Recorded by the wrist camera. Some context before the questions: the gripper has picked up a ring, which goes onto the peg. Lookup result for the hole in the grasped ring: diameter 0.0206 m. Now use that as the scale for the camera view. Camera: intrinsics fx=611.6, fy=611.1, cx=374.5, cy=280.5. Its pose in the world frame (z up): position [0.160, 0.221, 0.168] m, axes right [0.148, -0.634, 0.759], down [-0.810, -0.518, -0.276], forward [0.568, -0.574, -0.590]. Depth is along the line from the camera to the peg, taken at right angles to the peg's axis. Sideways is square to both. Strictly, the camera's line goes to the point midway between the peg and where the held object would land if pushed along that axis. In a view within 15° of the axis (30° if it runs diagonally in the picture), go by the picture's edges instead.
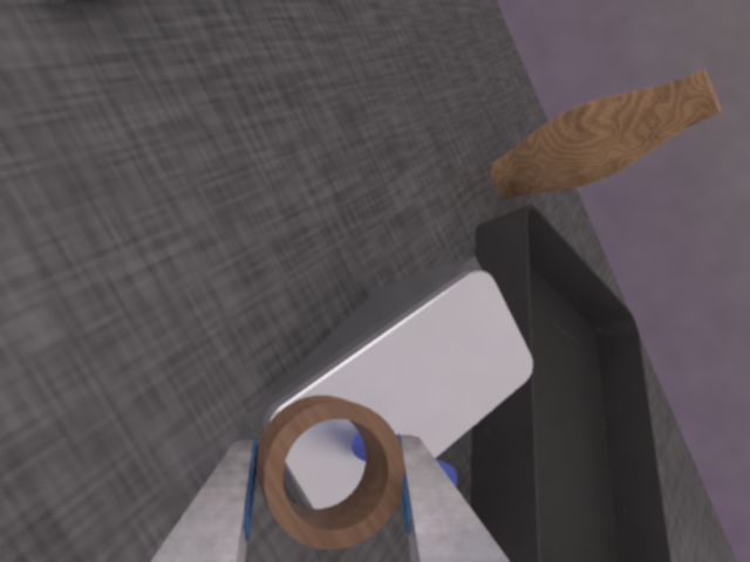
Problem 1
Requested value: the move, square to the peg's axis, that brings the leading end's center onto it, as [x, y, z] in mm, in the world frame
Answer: [4.1, -35.7, 12.1]

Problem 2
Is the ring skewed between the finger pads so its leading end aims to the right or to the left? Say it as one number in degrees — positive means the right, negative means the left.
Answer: -12

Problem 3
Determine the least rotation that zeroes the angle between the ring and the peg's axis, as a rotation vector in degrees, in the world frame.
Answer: [10, 2, 4]

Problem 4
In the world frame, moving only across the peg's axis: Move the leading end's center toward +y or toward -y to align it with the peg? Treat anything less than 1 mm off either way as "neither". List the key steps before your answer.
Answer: Move toward the bottom of the picture ≈ -8.2 mm, along [-0.91, -0.02, -0.42]
Move further from the camera ≈ 37.0 mm, along [-0.09, -0.97, 0.23]
y: -8.2 × -0.02 + 37.0 × -0.97 = -35.7 mm
Final answer: -y

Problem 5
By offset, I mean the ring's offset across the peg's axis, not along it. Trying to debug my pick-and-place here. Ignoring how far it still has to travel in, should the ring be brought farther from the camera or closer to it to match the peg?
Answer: Farther

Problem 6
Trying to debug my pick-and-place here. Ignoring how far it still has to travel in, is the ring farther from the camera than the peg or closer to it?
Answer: Closer

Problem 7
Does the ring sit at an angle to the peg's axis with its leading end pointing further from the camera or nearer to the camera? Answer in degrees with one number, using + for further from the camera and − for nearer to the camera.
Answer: 10

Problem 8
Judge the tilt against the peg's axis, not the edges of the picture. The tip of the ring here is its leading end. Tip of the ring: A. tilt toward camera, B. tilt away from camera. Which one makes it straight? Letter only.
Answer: A

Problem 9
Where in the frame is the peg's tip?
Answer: x=442, y=481

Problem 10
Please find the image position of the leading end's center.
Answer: x=319, y=459

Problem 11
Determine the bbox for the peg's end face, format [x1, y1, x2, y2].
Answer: [426, 463, 457, 499]

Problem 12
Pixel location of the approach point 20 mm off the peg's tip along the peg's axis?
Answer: x=490, y=503

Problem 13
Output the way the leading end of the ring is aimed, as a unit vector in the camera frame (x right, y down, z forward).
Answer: [-0.28, 0.11, 0.95]

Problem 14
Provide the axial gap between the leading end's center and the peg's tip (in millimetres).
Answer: 8.0 mm

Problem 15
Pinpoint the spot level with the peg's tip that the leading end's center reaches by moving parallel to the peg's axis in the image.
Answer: x=307, y=451
